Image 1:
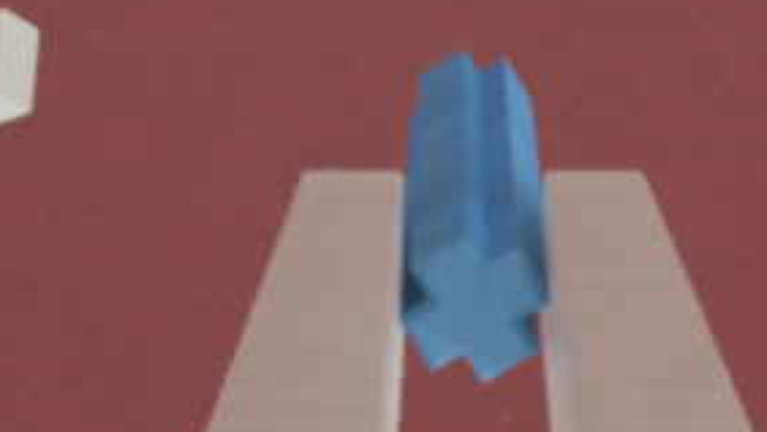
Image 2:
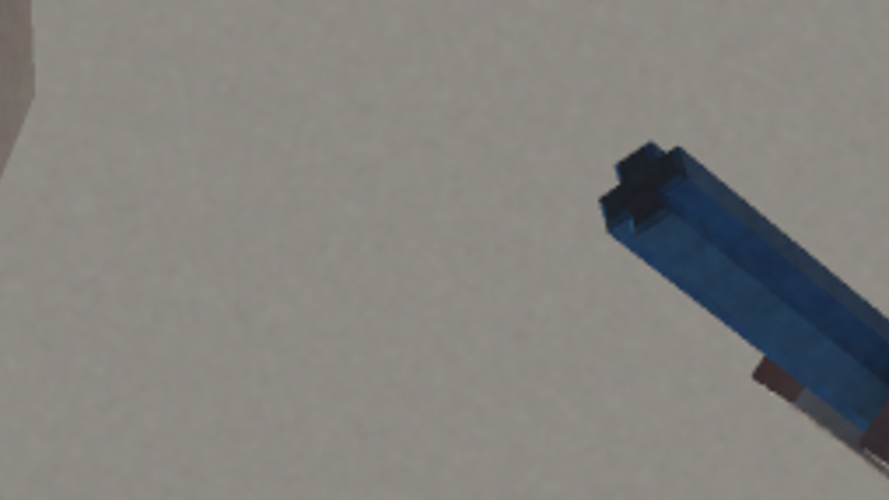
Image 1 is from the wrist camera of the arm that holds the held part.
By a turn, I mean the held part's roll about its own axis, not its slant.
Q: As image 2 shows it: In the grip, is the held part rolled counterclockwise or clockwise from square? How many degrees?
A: 31.3° clockwise

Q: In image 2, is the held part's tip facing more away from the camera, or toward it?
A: toward
